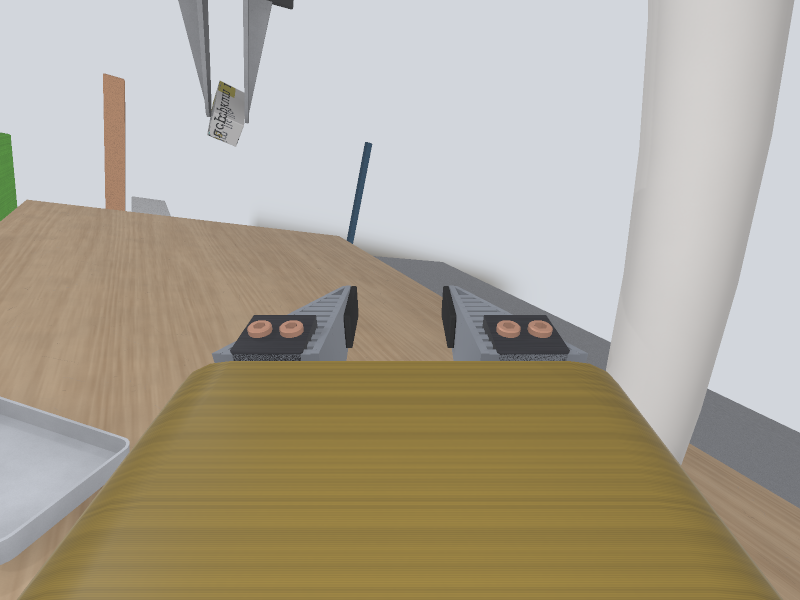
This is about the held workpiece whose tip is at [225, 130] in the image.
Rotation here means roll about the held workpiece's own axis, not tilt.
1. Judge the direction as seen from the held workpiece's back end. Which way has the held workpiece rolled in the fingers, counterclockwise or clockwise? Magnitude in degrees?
counterclockwise, 18 degrees

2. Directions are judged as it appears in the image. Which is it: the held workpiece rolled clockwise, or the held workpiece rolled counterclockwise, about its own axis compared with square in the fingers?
clockwise
